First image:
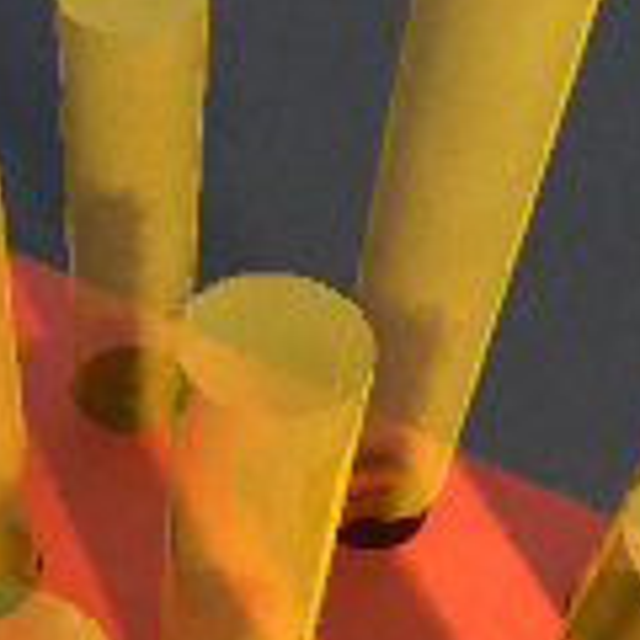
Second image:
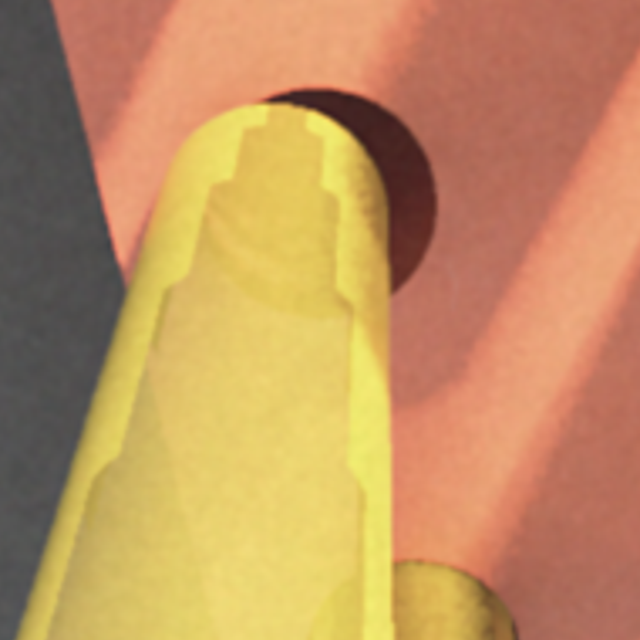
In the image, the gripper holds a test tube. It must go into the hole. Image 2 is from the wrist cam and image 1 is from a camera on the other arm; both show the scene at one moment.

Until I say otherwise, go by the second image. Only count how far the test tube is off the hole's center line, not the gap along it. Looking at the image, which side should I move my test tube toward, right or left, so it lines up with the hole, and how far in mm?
Right, 3.3 mm
